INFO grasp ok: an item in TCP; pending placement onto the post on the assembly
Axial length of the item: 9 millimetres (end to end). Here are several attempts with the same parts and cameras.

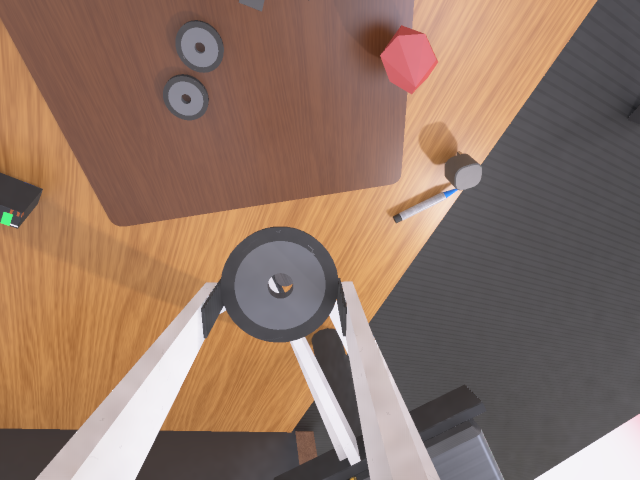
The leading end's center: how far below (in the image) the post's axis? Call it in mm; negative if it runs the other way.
0
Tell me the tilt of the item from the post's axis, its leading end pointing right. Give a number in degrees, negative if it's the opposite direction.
-2
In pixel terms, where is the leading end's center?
[280, 281]
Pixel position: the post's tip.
[285, 276]
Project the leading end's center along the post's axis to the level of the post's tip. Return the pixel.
[281, 276]

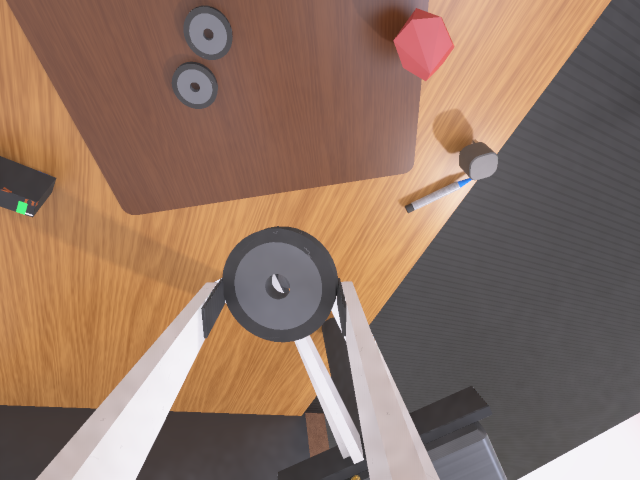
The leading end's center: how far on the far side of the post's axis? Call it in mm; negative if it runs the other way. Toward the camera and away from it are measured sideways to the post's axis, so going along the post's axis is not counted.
0
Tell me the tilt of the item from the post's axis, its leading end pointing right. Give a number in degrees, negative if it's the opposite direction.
+11
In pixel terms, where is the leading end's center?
[283, 280]
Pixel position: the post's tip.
[288, 277]
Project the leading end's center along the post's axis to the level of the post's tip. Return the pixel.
[284, 276]

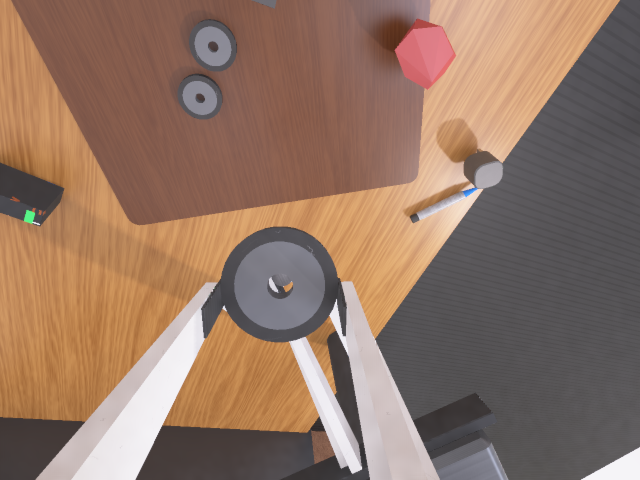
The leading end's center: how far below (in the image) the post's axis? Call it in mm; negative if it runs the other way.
+1
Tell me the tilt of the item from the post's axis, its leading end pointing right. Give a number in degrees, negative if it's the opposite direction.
-3
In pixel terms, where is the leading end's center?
[281, 281]
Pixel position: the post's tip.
[282, 275]
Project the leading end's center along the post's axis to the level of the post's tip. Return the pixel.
[282, 278]

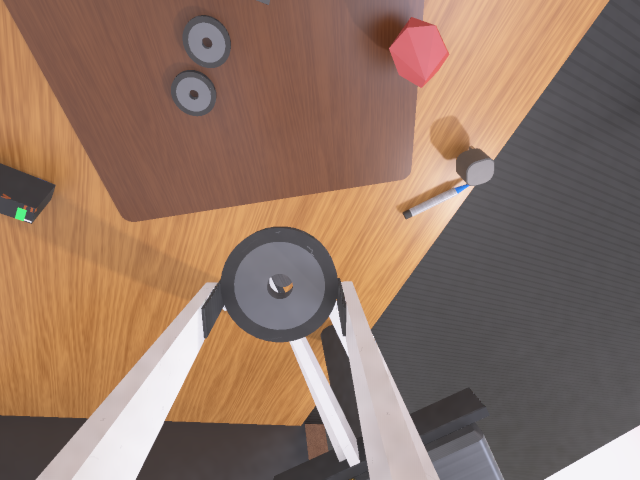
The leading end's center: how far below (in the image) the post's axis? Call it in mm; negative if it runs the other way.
0
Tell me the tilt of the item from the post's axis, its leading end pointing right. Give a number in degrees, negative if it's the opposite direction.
0
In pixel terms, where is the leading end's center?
[281, 281]
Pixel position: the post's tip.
[282, 276]
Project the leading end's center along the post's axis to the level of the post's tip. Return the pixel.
[282, 276]

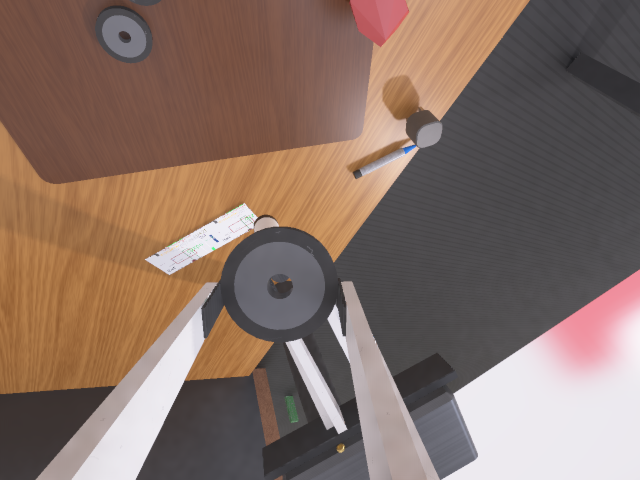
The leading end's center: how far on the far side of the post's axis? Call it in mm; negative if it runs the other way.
+2
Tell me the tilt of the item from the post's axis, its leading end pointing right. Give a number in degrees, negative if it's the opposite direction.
+8
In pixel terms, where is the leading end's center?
[281, 281]
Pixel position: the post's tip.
[280, 272]
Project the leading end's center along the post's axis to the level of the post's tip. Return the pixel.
[280, 275]

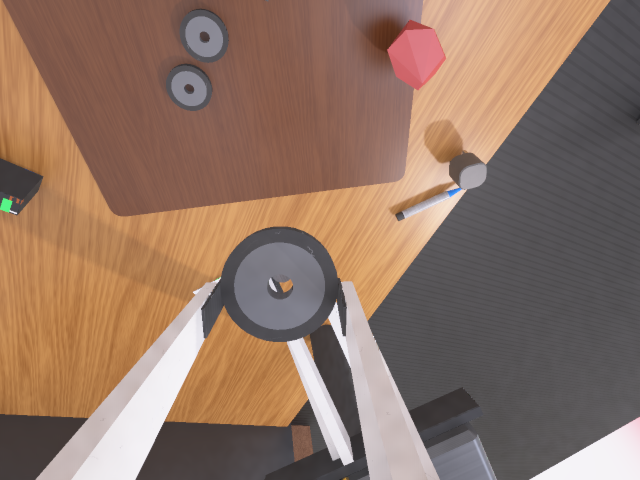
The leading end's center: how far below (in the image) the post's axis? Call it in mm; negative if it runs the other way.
+2
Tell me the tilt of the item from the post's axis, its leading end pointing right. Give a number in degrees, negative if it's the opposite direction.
0
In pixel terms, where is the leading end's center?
[281, 280]
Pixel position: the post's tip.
[282, 272]
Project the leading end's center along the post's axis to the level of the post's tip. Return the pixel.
[281, 277]
